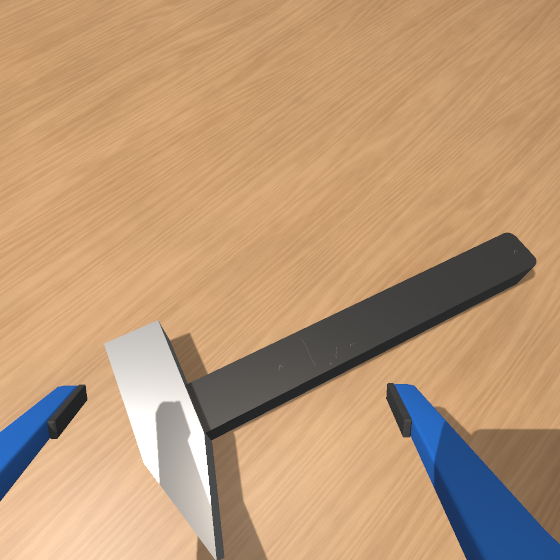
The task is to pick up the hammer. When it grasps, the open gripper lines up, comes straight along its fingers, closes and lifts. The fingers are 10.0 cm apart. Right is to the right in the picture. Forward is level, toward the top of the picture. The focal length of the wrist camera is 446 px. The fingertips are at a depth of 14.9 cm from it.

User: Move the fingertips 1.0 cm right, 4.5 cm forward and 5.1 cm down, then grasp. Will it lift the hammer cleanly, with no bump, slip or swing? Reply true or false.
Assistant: false

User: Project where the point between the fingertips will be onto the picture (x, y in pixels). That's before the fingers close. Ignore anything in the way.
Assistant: (271, 326)

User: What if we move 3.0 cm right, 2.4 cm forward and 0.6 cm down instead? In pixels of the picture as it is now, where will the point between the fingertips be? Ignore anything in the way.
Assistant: (323, 331)

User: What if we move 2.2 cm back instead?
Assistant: (233, 463)

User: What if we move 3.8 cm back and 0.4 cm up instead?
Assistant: (229, 518)

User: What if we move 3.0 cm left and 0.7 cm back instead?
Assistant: (145, 412)
